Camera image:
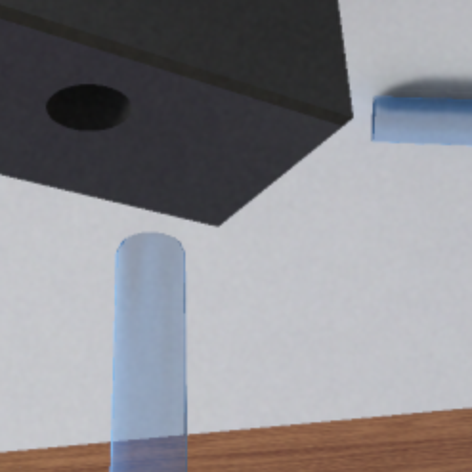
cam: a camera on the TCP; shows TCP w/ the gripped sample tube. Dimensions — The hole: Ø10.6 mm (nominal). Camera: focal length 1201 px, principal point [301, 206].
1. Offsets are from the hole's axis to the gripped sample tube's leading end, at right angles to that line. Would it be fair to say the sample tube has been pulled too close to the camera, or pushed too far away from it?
pushed
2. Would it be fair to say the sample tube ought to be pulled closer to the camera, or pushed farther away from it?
pulled
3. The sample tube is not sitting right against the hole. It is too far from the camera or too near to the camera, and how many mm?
Too far from the camera, by 3 mm.
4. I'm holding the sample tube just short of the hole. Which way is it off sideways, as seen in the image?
Right.
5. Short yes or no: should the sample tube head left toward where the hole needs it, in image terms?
Yes
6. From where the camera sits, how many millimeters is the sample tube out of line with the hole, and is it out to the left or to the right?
7 mm, to the right
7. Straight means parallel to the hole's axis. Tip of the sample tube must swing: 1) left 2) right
1
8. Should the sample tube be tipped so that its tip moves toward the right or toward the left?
Its tip should move toward the left.
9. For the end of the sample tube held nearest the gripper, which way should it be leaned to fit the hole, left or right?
right
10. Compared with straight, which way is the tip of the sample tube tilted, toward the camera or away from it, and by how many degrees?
Away from the camera, 2.5°
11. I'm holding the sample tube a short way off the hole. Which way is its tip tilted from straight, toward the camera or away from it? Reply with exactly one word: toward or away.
away
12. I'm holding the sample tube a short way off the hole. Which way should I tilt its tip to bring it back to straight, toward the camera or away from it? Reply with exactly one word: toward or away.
toward
